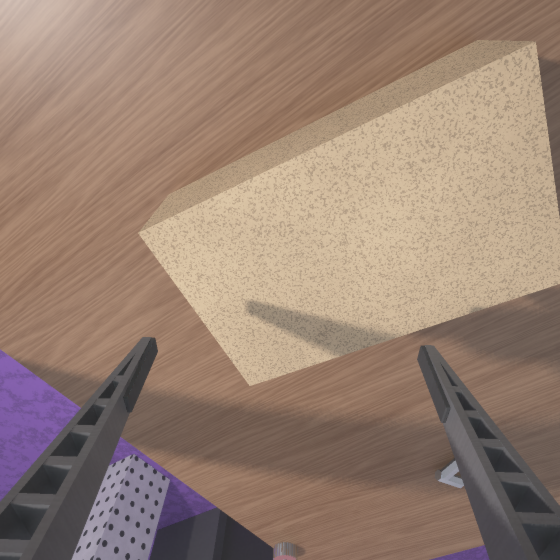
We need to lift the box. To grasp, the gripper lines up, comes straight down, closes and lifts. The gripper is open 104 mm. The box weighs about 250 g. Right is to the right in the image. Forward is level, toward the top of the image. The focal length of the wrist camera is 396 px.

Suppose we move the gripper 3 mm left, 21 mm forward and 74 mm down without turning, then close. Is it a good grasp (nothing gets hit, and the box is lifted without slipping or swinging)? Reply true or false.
false

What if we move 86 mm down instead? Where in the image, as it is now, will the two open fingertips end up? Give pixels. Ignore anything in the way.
(200, 247) and (379, 251)

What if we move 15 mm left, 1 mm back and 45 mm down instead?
(153, 284) and (363, 290)
